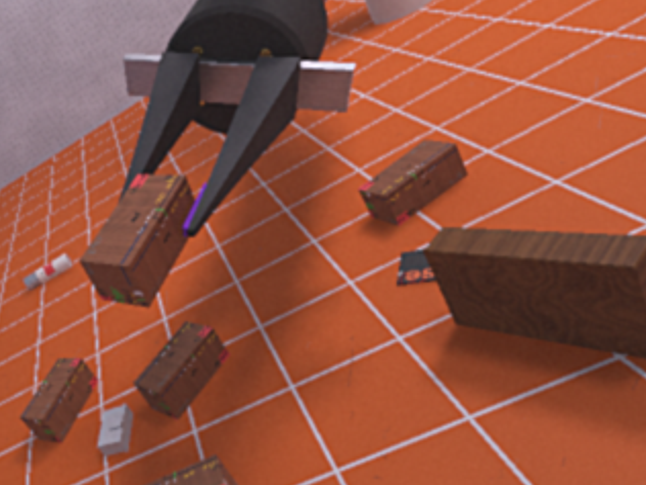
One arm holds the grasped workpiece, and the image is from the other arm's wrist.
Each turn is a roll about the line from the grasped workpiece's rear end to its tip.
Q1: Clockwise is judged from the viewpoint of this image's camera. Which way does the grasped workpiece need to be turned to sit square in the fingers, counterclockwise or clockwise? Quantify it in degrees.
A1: clockwise, 15 degrees
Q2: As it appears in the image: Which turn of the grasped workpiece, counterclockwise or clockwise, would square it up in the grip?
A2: clockwise
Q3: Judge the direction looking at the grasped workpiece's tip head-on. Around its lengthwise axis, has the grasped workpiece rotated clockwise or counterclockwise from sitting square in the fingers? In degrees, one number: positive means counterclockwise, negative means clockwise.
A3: 15
